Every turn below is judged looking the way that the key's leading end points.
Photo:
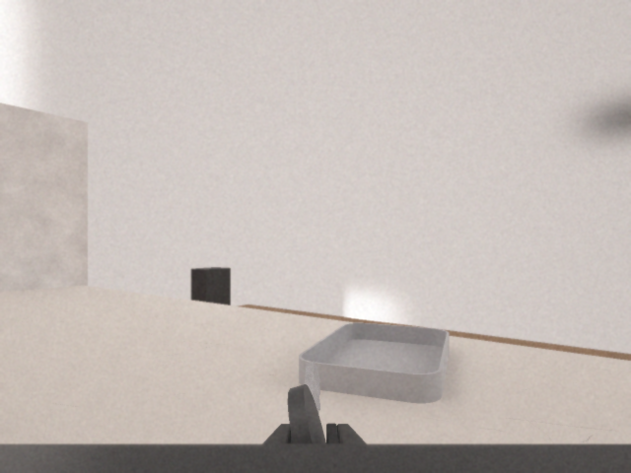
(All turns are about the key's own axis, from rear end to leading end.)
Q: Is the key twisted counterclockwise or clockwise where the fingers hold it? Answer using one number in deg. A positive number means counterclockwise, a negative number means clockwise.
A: 16.5
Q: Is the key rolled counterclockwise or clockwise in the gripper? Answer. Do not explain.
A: Counterclockwise
